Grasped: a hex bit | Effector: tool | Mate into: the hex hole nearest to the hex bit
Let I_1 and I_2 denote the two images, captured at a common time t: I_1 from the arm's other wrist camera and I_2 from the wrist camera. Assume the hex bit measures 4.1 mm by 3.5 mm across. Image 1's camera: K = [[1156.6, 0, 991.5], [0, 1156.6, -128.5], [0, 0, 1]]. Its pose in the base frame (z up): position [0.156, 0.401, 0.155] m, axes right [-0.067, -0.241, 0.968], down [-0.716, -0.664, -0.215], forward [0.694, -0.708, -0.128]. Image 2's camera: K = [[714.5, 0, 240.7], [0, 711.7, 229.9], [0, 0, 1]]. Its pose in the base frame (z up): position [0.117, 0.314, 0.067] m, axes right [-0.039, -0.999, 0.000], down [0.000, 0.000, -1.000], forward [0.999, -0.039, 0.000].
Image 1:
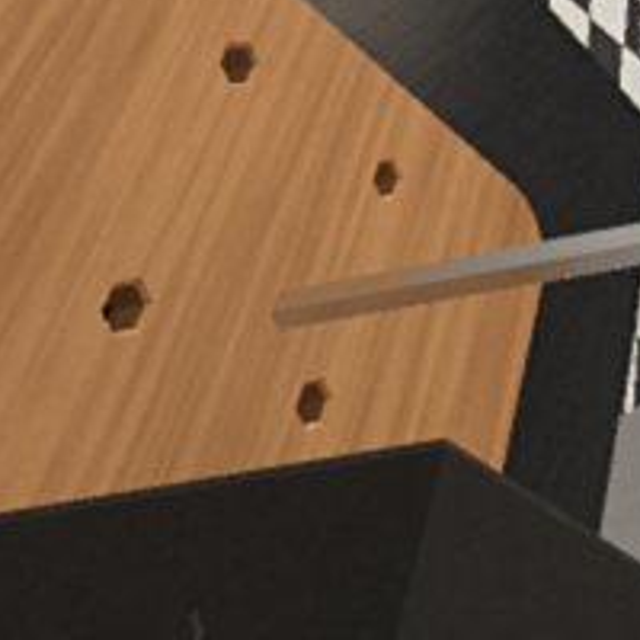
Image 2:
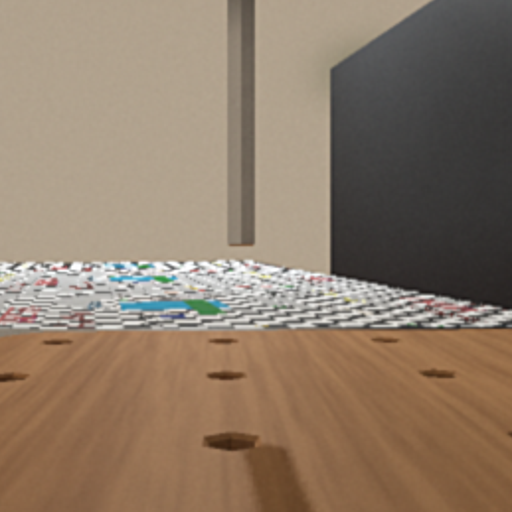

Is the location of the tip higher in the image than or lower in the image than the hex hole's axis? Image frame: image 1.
lower

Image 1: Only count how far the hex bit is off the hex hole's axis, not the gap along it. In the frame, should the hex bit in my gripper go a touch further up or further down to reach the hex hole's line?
up

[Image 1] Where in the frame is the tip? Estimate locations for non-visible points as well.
(284, 310)

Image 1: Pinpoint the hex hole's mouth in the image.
(127, 307)

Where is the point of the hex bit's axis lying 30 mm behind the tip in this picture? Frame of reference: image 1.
(571, 256)

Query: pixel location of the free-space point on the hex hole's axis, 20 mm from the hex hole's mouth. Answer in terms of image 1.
(308, 272)

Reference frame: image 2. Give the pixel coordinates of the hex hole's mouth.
(226, 375)

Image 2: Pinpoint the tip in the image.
(241, 245)

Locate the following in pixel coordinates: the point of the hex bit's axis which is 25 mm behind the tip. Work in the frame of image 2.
(241, 48)

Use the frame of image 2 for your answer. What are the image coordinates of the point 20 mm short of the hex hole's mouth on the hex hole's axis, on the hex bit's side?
(226, 222)

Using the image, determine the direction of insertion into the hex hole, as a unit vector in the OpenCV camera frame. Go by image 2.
[0.00, 1.00, 0.00]

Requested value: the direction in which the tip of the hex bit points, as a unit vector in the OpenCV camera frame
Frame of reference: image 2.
[0.00, 1.00, 0.00]

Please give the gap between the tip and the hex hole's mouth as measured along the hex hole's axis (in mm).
17.0 mm

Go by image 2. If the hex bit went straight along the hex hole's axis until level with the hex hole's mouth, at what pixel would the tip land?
(241, 379)

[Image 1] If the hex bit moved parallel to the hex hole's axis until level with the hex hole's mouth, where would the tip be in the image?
(130, 339)
